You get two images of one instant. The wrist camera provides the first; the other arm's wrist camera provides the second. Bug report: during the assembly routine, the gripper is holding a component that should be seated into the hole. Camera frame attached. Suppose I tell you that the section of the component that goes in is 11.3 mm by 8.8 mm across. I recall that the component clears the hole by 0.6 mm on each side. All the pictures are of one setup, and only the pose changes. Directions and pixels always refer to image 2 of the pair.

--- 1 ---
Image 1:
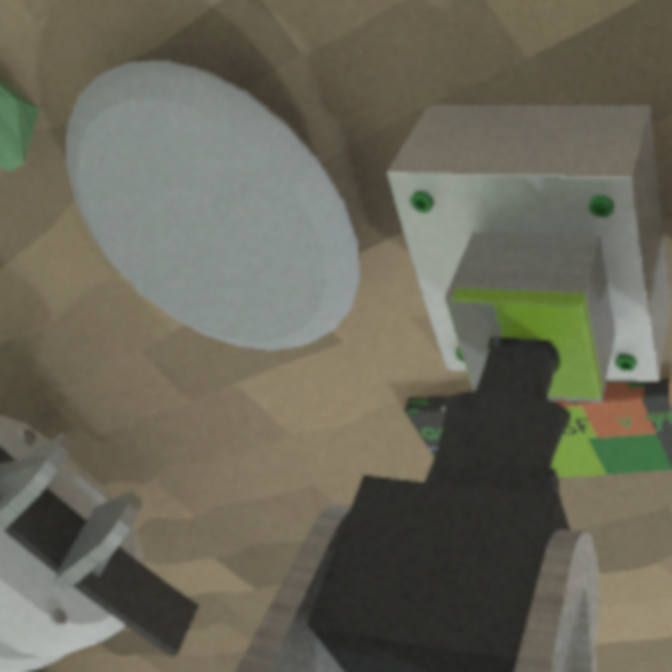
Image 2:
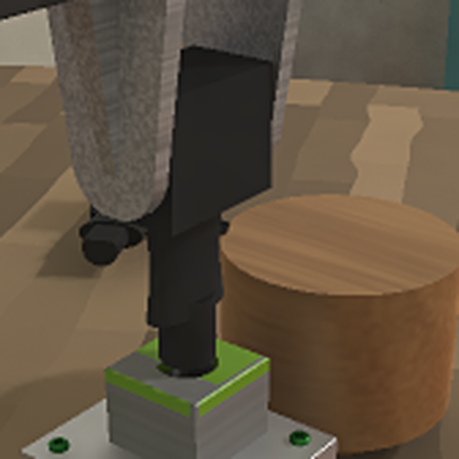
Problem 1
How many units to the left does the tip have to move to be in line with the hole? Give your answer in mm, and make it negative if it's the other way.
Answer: 0.0

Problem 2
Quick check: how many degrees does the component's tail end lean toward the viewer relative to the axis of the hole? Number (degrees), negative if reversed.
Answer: 0

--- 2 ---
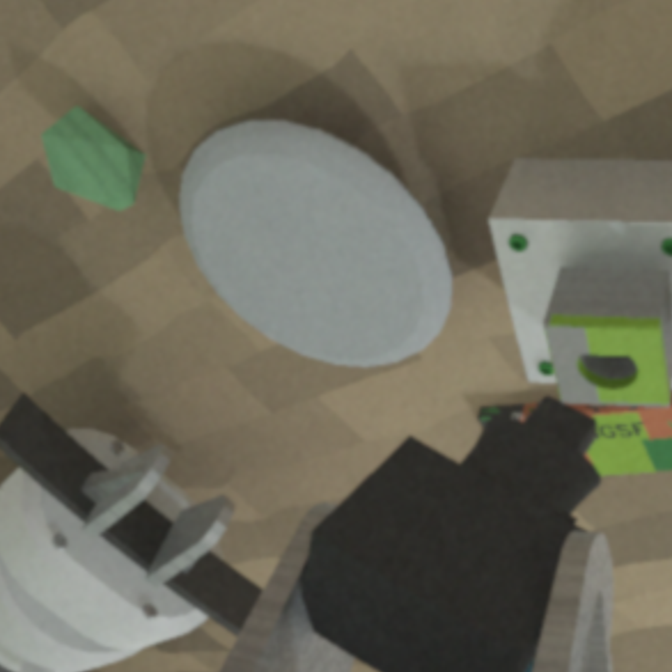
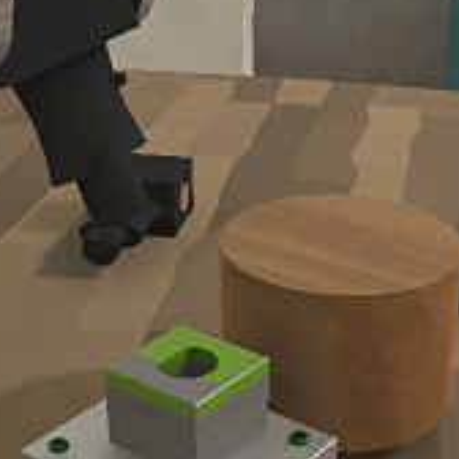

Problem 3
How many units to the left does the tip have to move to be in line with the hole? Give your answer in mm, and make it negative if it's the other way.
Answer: -11.7

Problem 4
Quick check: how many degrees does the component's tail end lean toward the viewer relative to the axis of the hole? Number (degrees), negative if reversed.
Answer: -7

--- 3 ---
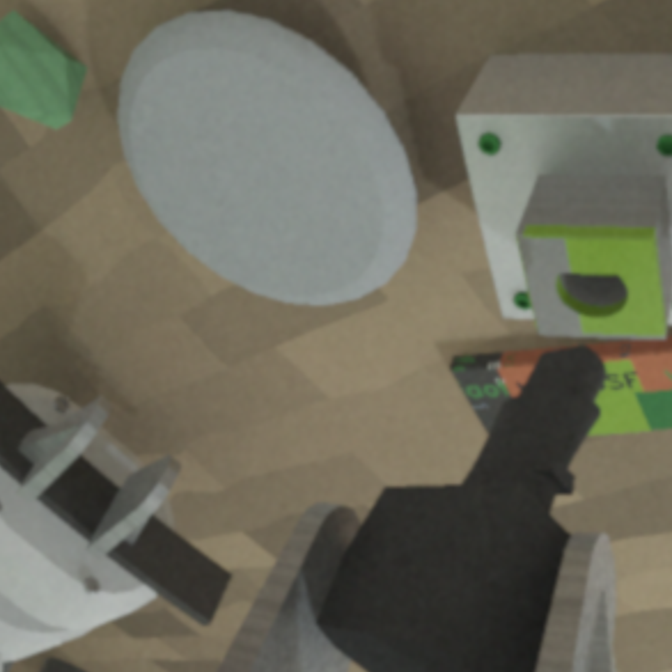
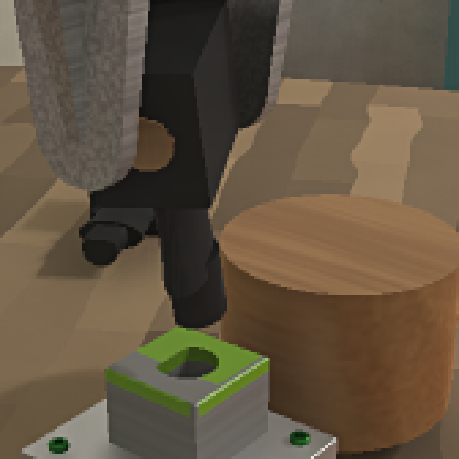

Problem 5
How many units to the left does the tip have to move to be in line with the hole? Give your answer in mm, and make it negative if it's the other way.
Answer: 2.2

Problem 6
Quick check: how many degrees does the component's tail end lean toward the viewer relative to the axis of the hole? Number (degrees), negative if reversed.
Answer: 11

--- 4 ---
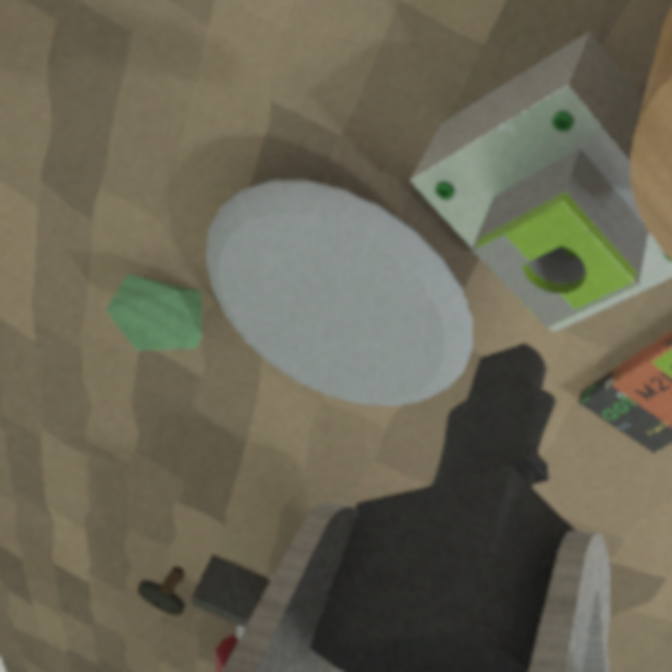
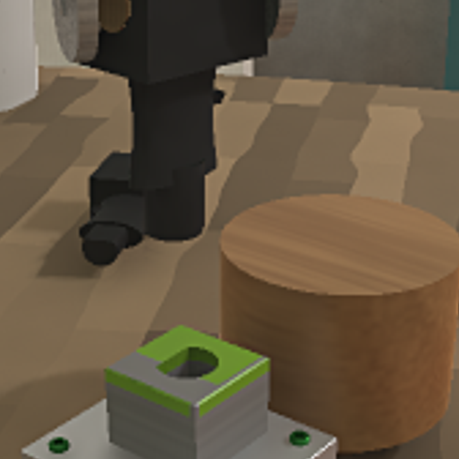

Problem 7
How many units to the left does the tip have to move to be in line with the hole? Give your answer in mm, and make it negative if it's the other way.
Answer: -2.0

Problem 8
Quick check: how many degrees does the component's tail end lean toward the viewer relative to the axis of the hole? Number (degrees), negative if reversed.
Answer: -1

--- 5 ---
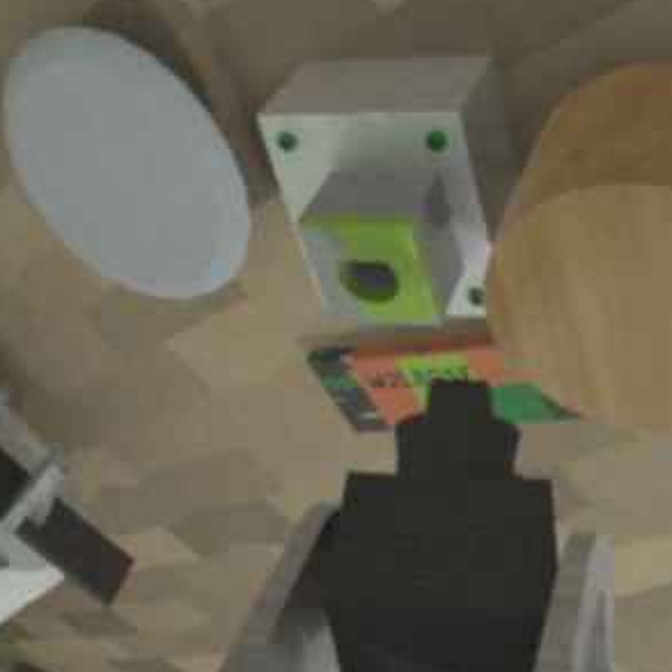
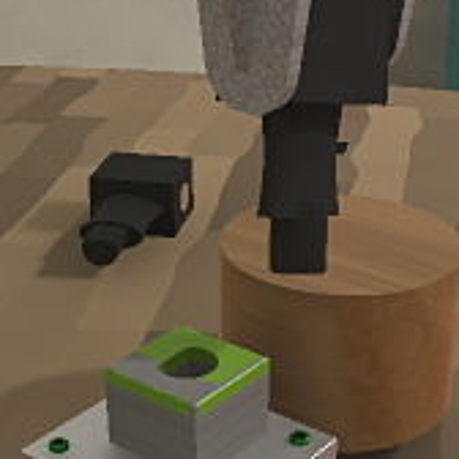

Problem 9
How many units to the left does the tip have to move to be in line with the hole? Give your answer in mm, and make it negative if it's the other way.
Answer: 21.3

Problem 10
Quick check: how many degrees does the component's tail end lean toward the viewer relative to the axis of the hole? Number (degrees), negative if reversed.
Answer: -18

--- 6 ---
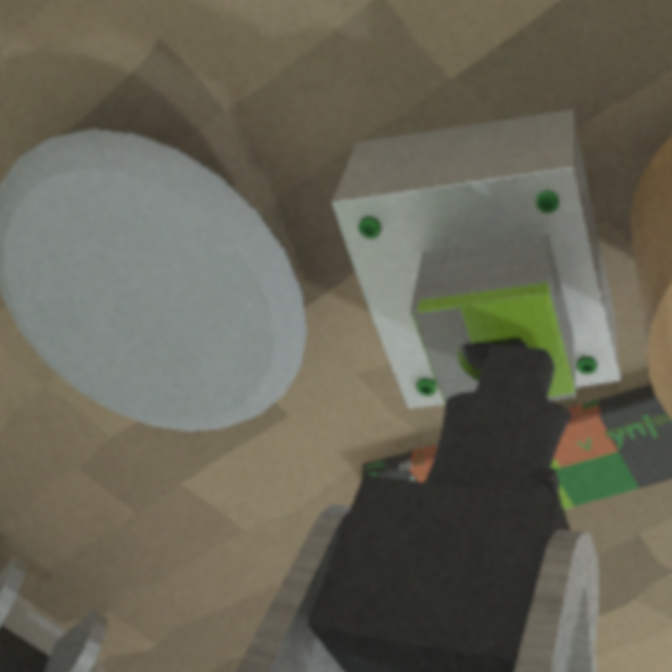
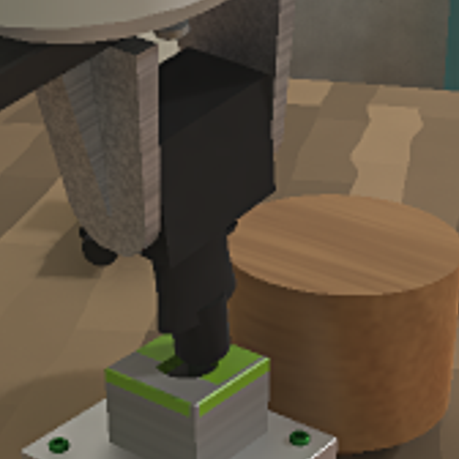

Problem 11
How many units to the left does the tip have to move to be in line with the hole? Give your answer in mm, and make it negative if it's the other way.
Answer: 3.1

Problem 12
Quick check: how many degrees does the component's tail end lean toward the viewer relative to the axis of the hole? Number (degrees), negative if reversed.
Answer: 13
